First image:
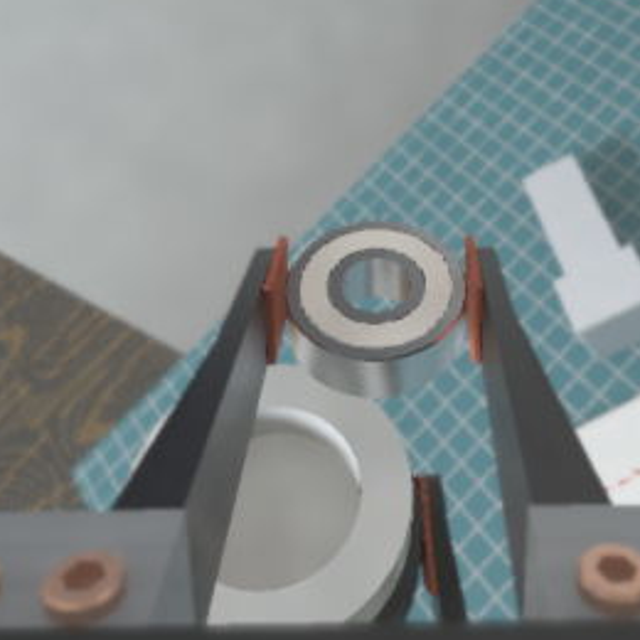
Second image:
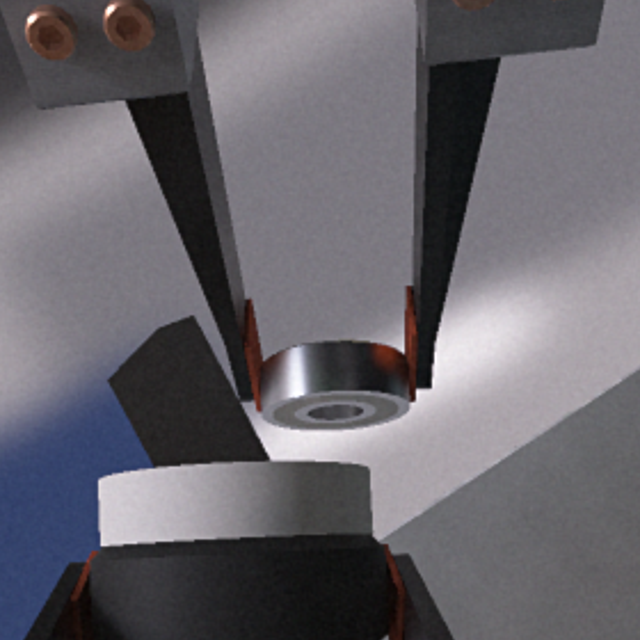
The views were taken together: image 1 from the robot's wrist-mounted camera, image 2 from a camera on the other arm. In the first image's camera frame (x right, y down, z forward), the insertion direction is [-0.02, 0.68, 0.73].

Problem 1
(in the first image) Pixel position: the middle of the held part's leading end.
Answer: (377, 322)
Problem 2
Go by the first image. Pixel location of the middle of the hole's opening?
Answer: (268, 493)
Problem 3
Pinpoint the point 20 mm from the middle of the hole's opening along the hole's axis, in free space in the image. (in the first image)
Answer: (250, 422)
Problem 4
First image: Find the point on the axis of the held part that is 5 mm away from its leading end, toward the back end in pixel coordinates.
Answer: (376, 299)
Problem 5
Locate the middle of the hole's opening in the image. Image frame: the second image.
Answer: (234, 476)
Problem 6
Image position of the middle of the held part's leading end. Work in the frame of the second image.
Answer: (335, 412)
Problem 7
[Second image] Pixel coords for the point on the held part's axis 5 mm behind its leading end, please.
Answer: (333, 382)
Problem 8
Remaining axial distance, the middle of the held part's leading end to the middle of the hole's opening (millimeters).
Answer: 11 mm
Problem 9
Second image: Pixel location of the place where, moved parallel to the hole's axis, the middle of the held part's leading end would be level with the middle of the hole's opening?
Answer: (339, 481)
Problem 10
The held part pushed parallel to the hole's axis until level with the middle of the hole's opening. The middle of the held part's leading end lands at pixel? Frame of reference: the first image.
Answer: (378, 364)
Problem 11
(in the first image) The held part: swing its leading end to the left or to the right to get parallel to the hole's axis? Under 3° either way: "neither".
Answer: neither
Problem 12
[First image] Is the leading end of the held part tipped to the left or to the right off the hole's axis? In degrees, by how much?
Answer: Left, 1°
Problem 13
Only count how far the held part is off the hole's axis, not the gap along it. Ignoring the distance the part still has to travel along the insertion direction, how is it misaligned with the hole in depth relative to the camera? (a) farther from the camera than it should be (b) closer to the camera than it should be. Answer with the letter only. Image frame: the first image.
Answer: a
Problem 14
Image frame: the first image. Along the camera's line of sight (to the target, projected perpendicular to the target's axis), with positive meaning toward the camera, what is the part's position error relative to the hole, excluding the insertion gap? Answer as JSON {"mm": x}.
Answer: {"mm": -16}
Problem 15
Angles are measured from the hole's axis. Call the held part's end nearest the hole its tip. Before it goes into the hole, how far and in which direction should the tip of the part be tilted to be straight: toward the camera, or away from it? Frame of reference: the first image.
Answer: 6° away from the camera
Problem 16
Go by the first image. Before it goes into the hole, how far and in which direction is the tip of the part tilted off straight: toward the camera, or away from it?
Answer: 6° toward the camera
